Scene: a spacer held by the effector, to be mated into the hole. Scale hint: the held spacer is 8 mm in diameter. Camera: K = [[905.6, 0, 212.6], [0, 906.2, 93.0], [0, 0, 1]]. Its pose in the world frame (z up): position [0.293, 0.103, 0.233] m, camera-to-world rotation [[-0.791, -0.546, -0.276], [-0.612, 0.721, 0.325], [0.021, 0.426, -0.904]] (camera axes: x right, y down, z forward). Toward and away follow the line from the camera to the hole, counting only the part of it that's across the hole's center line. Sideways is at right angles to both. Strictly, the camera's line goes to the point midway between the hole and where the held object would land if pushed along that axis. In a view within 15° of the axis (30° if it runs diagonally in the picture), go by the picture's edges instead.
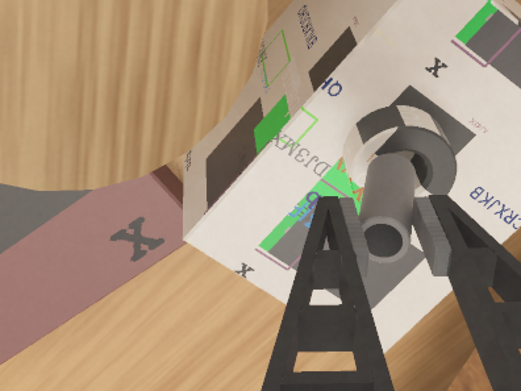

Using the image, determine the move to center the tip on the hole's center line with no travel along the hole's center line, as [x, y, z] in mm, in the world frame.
[-3.1, -0.4, 0.0]
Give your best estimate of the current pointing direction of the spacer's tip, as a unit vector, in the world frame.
[-0.21, -0.15, -0.97]
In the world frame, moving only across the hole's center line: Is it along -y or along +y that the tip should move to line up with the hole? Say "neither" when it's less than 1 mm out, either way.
neither
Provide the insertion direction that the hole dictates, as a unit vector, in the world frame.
[0.00, 0.00, -1.00]
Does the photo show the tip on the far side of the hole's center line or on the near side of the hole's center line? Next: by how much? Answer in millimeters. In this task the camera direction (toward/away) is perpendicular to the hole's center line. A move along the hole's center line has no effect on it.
near side, 2.5 mm
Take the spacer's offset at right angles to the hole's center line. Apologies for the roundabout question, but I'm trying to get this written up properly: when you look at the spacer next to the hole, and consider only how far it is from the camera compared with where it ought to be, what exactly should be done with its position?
Move it farther from the camera
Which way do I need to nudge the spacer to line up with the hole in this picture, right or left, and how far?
Right, 1.9 mm
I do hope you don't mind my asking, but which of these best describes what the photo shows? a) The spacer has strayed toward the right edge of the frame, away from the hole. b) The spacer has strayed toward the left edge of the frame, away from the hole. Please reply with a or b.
b
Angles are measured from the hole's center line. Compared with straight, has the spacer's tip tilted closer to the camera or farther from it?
Farther from the camera.
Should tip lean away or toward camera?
toward
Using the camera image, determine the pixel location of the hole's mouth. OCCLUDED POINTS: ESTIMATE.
(403, 174)
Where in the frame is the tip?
(391, 174)
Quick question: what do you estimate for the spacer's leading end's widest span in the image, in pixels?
49 px
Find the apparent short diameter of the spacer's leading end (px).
42 px
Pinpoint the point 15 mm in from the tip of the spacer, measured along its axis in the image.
(384, 223)
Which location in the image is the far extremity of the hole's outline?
(411, 194)
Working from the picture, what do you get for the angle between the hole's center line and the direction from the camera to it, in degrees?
33°
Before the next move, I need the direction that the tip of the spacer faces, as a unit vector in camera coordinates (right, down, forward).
[0.24, -0.41, 0.88]
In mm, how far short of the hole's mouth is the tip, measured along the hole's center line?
2.6 mm
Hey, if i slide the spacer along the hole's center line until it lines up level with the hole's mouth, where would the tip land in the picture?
(388, 166)
